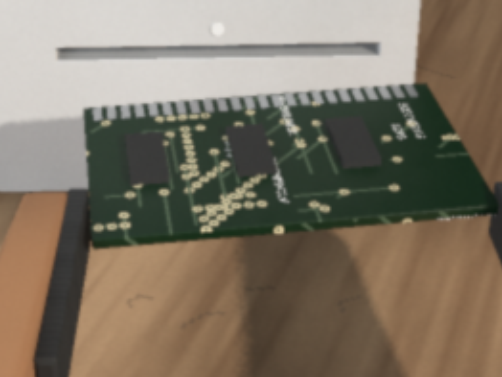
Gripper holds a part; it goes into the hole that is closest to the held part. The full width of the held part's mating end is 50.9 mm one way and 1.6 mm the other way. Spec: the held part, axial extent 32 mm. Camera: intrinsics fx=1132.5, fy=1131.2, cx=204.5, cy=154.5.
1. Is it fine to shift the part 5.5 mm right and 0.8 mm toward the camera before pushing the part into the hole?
Not yet. That move goes the wrong way. Tilt the part's tail end 7° left and 4° toward the camera, pivoting on its leading end. Shift the part 5.5 mm left and 0.8 mm toward the camera. Then slide it straight in.

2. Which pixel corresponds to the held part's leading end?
(256, 99)

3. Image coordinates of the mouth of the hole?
(218, 52)

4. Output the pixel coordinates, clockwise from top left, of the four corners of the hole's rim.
(57, 48), (379, 43), (378, 55), (58, 61)

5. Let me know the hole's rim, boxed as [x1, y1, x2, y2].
[57, 43, 379, 61]

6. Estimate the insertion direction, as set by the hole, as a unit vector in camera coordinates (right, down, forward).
[0.00, -0.48, 0.88]

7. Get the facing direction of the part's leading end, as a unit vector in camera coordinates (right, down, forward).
[-0.12, -0.53, 0.84]

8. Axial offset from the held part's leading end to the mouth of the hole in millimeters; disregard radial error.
16.2 mm

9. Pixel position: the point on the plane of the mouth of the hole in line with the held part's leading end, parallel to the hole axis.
(253, 55)
